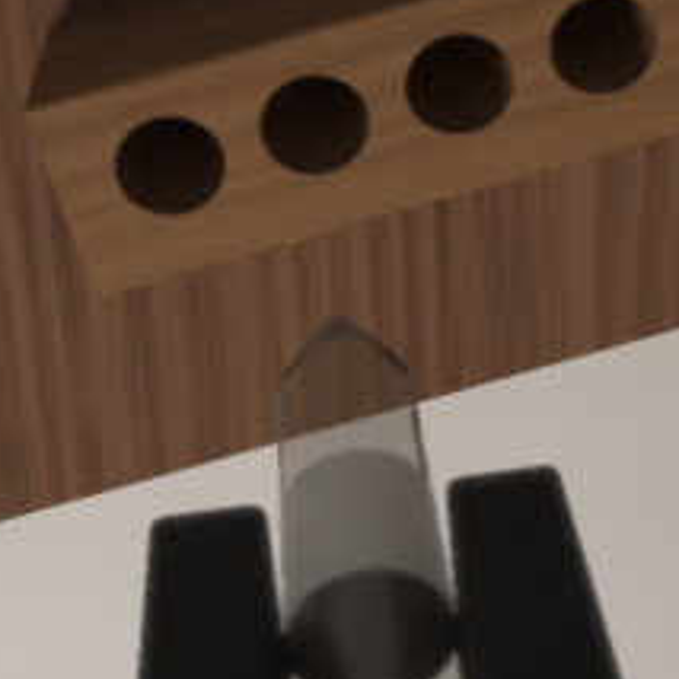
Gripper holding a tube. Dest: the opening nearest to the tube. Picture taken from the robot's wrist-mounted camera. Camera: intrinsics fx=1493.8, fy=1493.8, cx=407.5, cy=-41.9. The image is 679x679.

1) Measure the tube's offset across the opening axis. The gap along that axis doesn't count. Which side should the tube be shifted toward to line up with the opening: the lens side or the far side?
the lens side
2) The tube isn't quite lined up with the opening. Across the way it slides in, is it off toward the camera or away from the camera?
away
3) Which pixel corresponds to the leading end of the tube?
(337, 327)
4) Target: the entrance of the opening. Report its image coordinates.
(315, 125)
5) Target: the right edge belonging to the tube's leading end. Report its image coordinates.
(353, 325)
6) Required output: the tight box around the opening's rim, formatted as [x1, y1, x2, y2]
[259, 74, 369, 174]
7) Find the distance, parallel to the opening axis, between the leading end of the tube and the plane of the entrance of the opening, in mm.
36.7 mm
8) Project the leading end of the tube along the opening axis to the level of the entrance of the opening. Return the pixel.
(318, 152)
